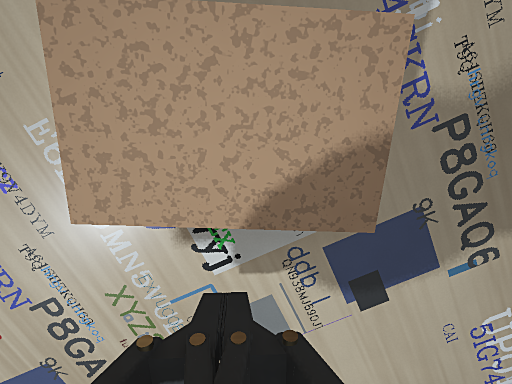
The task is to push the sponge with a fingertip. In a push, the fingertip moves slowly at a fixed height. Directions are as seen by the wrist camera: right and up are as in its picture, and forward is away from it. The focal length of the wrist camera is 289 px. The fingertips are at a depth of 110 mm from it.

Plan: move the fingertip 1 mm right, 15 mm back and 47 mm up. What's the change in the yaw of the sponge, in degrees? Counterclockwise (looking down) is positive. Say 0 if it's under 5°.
0

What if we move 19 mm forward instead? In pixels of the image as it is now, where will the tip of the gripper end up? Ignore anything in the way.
(230, 289)

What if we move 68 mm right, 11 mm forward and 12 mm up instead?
(389, 266)
